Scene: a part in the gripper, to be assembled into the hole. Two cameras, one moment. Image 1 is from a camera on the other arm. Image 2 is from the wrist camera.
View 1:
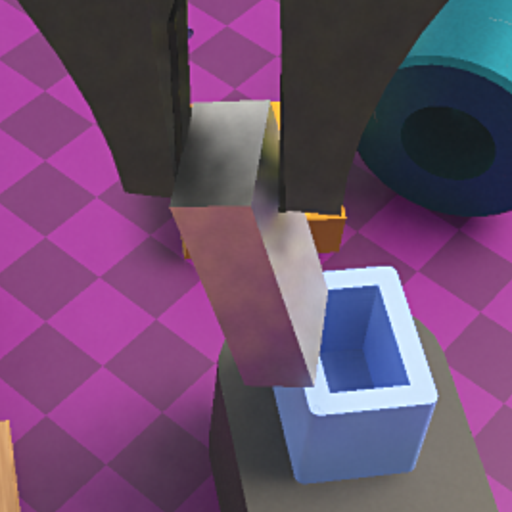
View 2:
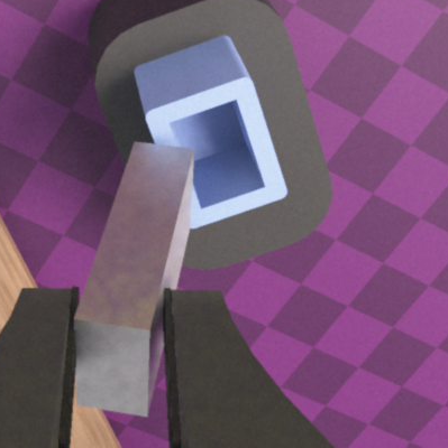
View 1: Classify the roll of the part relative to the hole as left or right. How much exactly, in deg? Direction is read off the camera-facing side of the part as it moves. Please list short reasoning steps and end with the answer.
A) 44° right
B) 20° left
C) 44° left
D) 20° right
Across its tip, its midline runs from (253, 336) to (321, 337)
Matched to the hole, that would run from (253, 346) to (320, 327)
So it's rolled about 20° left
=> B
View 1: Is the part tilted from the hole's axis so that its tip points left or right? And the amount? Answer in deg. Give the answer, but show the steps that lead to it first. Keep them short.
Tip at (287, 336)
30 mm back along its center line: (241, 210)
If it were straight, that would be at (312, 196)
The difference has a component of 66.0 px left
At about 7.9 px/mm, that's 66.0 / 7.9 = 8.4 mm
Its back end leans asin(8.4 / 30) = 16° that way, so its tip points right
=> Right, 16°
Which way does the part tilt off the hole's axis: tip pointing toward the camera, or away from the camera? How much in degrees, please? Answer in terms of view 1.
Away, 7°
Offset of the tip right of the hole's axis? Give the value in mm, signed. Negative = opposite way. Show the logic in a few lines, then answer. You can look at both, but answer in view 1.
Tip at (287, 336), hole at (354, 337)
Gap along the axis ≈ 2.4 mm
Pushed straight in, it lands at (285, 346)
Its miss has a component of 65.9 px left
Scale that way ≈ 6.97 px/mm
Offset = 65.9 / 6.97 = 9.5 mm
=> -9.5
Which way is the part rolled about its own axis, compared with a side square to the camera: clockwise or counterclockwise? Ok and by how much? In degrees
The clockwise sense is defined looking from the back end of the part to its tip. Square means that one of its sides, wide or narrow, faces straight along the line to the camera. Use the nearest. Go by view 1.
Clockwise, 24°
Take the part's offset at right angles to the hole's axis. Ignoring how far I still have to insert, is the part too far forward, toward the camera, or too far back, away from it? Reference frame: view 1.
It's too far forward.
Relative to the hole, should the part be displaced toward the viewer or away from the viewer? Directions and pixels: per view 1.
Away from the viewer
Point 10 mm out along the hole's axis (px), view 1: (365, 294)
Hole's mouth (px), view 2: (218, 155)
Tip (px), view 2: (162, 185)
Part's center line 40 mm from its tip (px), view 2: (114, 360)
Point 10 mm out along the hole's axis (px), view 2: (229, 185)
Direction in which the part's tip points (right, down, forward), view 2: [0.21, -0.52, 0.83]
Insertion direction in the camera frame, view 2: [-0.08, -0.44, 0.89]
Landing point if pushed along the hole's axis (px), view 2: (161, 177)
